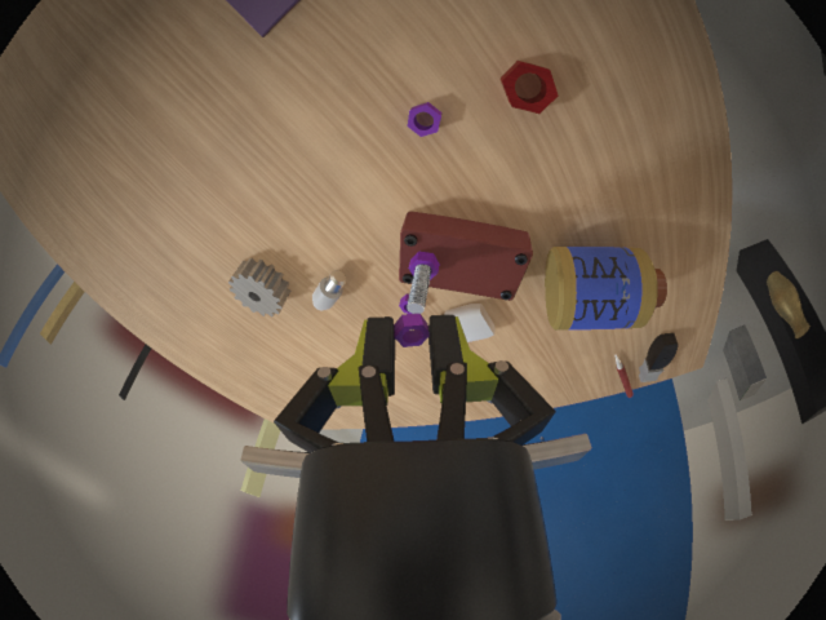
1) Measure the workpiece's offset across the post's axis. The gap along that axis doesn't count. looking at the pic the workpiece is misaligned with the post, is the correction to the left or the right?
to the right

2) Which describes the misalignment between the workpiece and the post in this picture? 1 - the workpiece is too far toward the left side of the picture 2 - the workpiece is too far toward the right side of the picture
1

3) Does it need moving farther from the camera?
Yes.

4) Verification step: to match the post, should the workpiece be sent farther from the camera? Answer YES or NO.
YES

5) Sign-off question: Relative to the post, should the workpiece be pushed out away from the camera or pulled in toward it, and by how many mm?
Out away from the camera, 1.6 mm

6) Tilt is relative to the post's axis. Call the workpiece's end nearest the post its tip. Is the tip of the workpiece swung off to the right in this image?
No.

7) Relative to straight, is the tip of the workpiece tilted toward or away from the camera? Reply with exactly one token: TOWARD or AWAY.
AWAY

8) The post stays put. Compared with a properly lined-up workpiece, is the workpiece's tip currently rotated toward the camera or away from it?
The tip is rotated 8.8° away from the camera.

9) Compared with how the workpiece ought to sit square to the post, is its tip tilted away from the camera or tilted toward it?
Away from the camera
